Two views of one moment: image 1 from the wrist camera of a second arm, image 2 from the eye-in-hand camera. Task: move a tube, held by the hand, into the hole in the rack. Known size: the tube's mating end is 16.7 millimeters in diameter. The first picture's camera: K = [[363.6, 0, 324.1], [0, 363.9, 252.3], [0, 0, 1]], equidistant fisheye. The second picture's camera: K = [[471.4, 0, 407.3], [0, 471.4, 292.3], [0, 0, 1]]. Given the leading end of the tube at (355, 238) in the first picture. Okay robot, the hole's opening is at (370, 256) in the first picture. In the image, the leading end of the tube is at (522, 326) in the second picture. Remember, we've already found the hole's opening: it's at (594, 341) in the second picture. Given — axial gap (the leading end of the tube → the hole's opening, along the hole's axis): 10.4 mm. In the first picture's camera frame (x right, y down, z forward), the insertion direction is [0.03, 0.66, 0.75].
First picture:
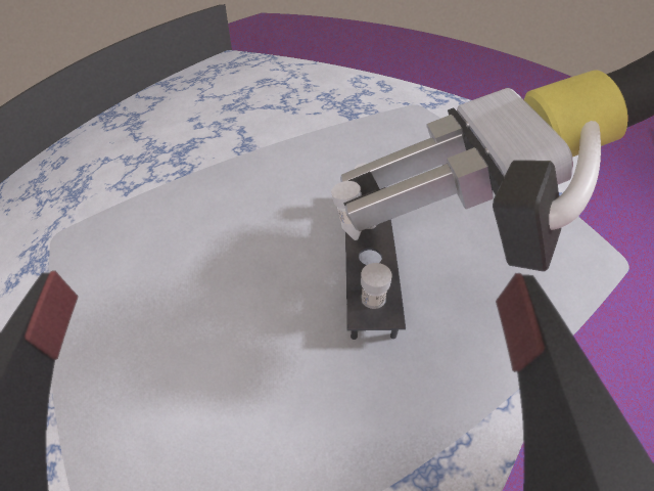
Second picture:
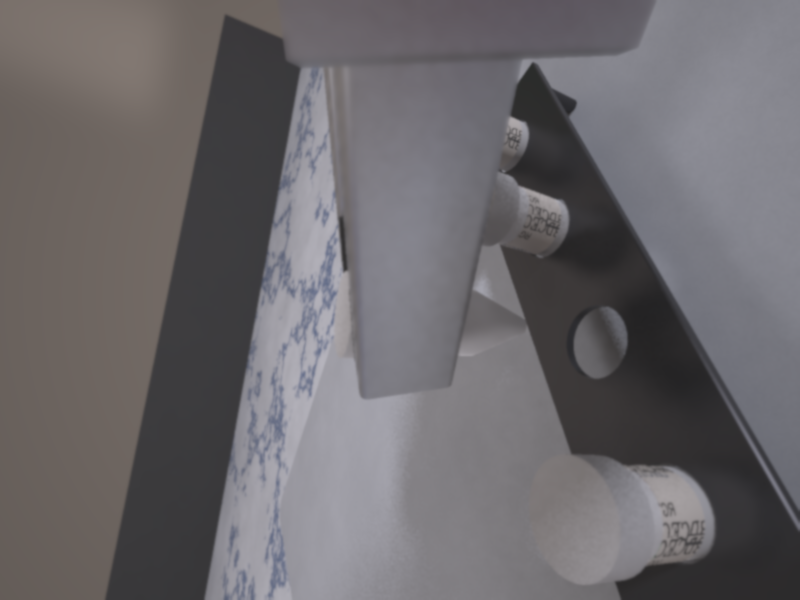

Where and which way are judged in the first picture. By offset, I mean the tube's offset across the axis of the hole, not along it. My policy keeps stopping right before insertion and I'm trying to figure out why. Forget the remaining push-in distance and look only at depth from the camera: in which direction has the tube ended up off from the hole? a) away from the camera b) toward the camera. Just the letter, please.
a
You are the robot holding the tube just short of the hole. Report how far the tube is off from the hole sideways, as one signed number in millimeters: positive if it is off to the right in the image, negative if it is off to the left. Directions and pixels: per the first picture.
-12.3 mm
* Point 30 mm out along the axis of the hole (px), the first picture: (372, 229)
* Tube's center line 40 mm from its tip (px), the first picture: (347, 198)
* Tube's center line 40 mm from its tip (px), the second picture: (375, 316)
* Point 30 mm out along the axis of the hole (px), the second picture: (498, 322)
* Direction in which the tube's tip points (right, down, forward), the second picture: [0.94, 0.08, 0.32]
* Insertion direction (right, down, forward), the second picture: [0.88, 0.18, 0.45]
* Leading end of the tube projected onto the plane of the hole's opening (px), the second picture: (551, 331)
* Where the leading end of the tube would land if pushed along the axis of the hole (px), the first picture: (355, 247)
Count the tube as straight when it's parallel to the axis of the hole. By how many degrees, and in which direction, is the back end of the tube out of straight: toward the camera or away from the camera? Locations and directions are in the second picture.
8°, away from the camera
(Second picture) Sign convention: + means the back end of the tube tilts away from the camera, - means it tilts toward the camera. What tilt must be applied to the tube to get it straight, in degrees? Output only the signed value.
-8
